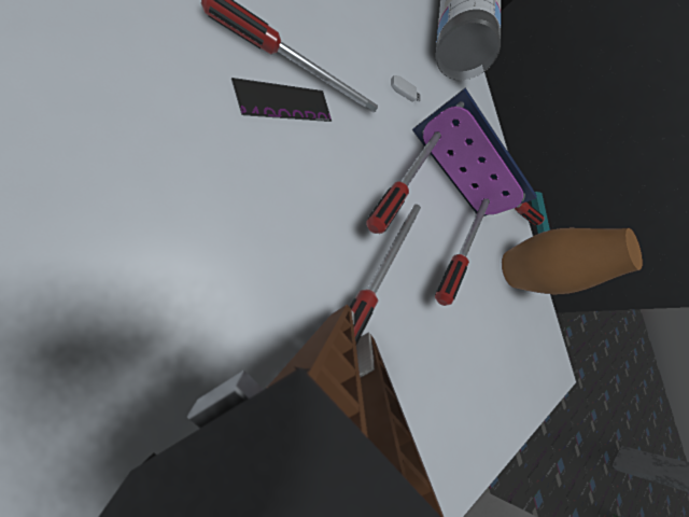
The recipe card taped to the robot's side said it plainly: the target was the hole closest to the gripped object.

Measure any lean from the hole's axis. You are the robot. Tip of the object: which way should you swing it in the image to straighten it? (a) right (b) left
a
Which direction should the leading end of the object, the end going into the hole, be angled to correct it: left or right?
right
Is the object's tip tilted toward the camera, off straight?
Yes.
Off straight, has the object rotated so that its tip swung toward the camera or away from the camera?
Toward the camera
